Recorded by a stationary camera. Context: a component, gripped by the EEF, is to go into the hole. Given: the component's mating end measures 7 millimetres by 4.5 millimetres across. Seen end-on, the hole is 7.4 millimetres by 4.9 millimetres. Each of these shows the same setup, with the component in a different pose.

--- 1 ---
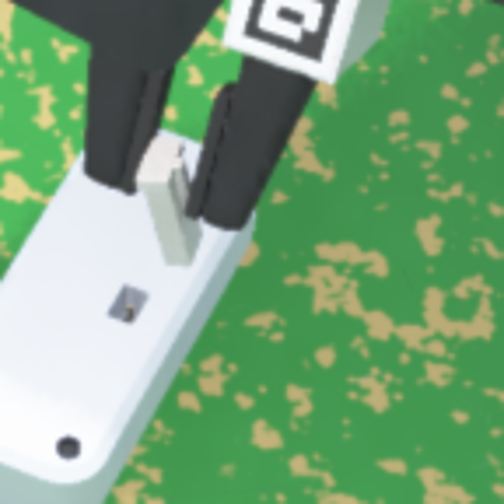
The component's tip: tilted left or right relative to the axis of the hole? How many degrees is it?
right, 15°

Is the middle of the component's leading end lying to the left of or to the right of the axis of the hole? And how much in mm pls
right, 8 mm

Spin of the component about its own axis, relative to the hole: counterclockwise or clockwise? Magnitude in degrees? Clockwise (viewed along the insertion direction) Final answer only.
counterclockwise, 8°

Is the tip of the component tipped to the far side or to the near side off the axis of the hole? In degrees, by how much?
near side, 1°

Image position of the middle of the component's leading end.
(184, 250)

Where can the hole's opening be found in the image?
(128, 304)

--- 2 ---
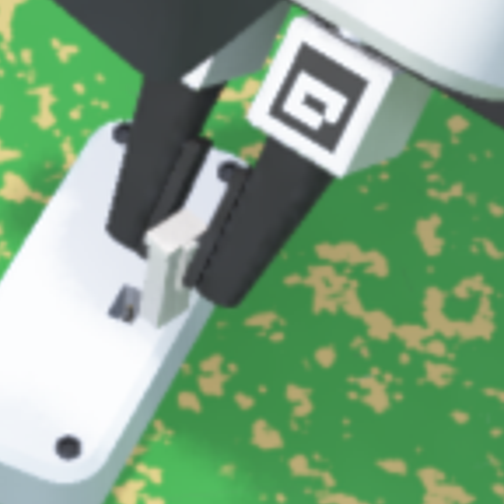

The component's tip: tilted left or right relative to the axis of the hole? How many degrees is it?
left, 3°

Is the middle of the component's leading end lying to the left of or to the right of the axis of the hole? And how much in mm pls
right, 6 mm

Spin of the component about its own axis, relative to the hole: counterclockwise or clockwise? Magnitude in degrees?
clockwise, 24°

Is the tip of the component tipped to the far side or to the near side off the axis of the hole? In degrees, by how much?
far side, 1°

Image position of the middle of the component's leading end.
(163, 312)

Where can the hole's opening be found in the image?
(128, 304)
